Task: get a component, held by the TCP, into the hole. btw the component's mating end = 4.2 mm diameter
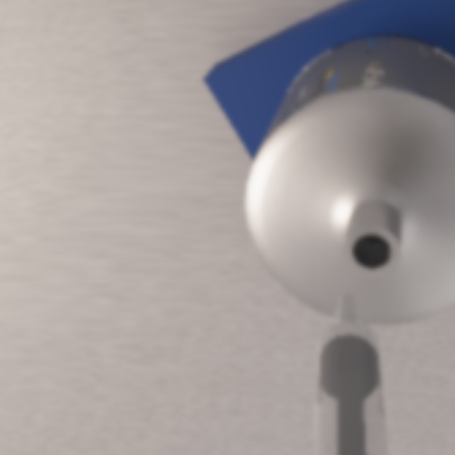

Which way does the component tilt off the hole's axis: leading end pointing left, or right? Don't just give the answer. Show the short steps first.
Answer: Leading end at (347, 301)
30 mm back along its center line: (350, 399)
If it were straight, that would be at (332, 393)
The difference has a component of 18.9 px right
At about 6.19 px/mm, that's 18.9 / 6.19 = 3.1 mm
Its tail end leans asin(3.1 / 30) = 6° that way, so its leading end points left
Answer: Left
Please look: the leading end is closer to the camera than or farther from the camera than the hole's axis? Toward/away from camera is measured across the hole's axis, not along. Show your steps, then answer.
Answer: Leading end at (347, 301), hole at (371, 251)
Gap along the axis ≈ 15.0 mm
Pushed straight in, it lands at (353, 264)
Its miss has a component of 15.4 px farther from the camera
Scale that way ≈ 4.35 px/mm
Offset = 15.4 / 4.35 = 3.5 mm
Answer: Farther
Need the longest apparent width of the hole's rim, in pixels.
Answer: 40
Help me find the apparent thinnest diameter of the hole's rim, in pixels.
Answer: 35
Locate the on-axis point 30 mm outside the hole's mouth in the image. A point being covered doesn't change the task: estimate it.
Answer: (361, 329)
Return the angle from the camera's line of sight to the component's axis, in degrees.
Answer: 32
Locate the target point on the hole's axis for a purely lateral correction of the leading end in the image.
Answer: (367, 287)
